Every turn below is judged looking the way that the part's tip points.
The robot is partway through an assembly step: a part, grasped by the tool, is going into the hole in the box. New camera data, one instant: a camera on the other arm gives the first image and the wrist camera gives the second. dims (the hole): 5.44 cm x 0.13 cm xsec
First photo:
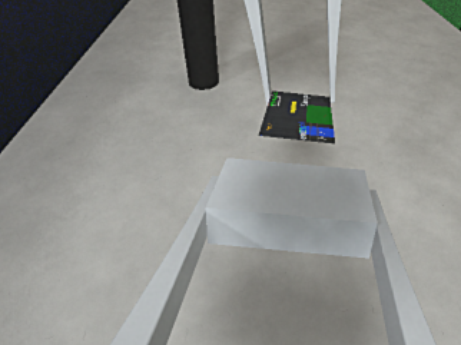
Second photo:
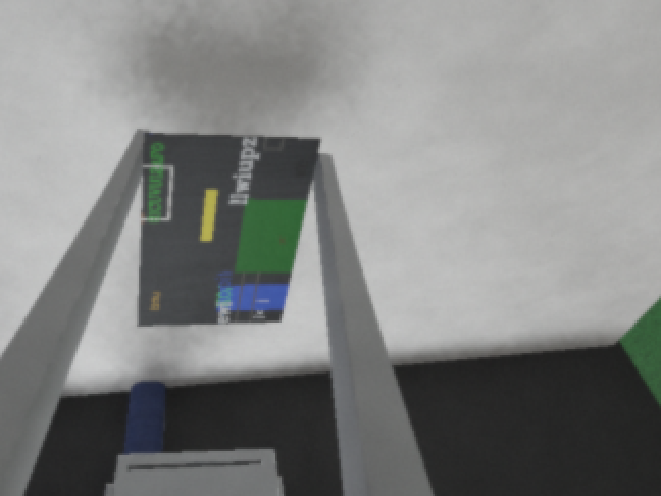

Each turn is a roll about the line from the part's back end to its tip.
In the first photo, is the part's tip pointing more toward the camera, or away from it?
Toward

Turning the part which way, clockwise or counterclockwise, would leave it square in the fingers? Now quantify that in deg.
Clockwise, 9.5°
